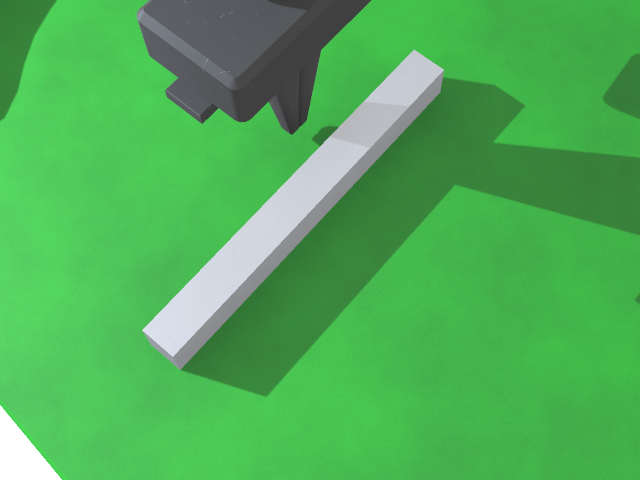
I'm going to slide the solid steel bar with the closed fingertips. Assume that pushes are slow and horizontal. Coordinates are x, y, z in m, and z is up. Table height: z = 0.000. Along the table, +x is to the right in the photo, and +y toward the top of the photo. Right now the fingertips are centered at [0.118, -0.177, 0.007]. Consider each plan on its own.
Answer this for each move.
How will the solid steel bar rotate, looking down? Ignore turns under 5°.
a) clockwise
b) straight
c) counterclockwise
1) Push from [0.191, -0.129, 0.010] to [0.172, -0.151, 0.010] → b
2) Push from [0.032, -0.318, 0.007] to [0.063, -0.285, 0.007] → b
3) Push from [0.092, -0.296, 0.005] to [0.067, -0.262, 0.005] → a
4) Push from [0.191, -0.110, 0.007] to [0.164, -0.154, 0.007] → b
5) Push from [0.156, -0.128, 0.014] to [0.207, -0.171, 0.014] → a
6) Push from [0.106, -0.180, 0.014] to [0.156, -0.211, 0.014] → a
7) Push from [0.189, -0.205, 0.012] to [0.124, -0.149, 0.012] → c
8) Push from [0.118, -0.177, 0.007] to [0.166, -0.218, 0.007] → a
